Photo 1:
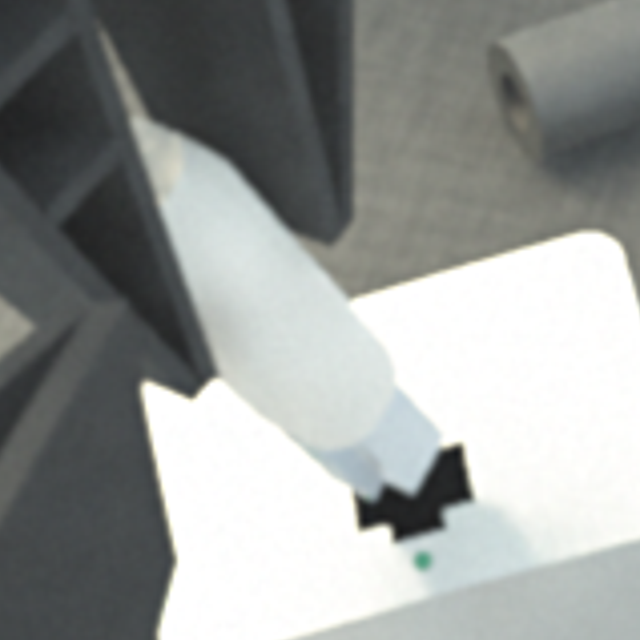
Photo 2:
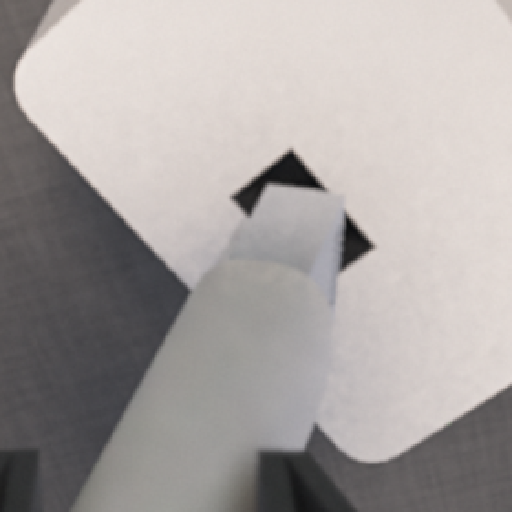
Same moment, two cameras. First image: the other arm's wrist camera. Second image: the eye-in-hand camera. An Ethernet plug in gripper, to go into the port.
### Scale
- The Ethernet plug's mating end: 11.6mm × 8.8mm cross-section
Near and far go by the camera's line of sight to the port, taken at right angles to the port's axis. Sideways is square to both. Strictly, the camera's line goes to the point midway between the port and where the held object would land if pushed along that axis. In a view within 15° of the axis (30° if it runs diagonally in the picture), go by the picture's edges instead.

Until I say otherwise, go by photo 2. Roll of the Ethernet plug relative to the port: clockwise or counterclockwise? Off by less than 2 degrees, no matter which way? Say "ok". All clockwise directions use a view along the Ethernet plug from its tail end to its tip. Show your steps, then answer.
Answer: Across its tip, its midline runs from [254, 243] to [353, 257]
Matched to the port, that would run from [265, 275] to [342, 223]
So it's rolled about 43° clockwise
=> Clockwise

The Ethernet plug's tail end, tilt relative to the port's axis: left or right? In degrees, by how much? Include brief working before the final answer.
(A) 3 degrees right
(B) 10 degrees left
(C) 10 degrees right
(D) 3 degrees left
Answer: Tip at [303, 250]
30 mm back along its center line: [212, 446]
If it were straight, that would be at [282, 440]
The difference has a component of 69.9 px left
At about 13.89 px/mm, that's 69.9 / 13.89 = 5.0 mm
Its tail end leans asin(5.0 / 30) = 10° that way, so its tip points right
=> B

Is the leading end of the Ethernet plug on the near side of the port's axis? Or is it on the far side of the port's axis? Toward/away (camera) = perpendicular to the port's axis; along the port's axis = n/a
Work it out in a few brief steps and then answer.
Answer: Photo 2: tip at [303, 250], port at [303, 222]
Photo 1: tip at [381, 442], port at [410, 486]
Let g be the gap along the axis, d the offset away from photo 2's camera, and s the offset to the right in photo 2
s ≈ 0.3 mm
In photo 2 it looks 2.4 mm out along the axis: 0.43 g + 0.9 d = 2.4
In photo 1 it looks 5.1 mm out along the axis: 0.57 g - 0.73 d + 0.38 s = 5.1
Solving: g = 7.5 mm, d = -0.9 mm
=> Near side

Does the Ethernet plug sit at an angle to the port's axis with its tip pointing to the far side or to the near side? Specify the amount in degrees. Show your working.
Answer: Tip at [303, 250]
30 mm back along its center line: [212, 446]
If it were straight, that would be at [282, 440]
The difference has a component of 16.4 px to the far side
At about 11.63 px/mm, that's 16.4 / 11.63 = 1.4 mm
Its tail end leans asin(1.4 / 30) = 3° that way, so its tip points to the near side
=> Near side, 3 degrees

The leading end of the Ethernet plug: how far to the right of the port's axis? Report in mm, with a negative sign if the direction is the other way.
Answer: 0.3
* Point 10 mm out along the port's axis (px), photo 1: [380, 434]
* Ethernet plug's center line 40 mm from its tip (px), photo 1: [205, 264]
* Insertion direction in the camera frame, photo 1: [0.14, 0.48, 0.87]
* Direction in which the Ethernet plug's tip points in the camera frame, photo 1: [0.19, 0.32, 0.93]
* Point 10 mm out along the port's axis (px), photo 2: [297, 273]
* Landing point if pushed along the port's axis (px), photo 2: [307, 212]
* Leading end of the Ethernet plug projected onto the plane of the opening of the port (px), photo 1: [404, 481]

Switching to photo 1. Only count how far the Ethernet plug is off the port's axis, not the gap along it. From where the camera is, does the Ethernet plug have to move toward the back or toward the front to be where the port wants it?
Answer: front
